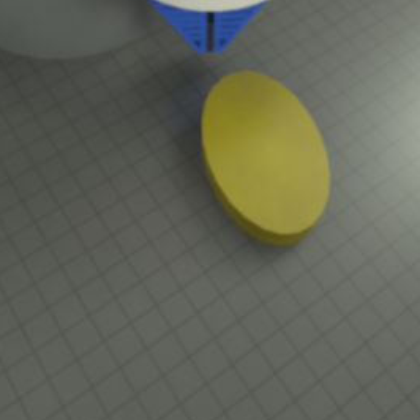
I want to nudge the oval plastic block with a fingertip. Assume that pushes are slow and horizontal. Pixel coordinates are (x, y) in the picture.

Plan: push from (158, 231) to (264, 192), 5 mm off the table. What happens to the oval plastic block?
It slides, and turns counterclockwise by about 30° (seen from above).
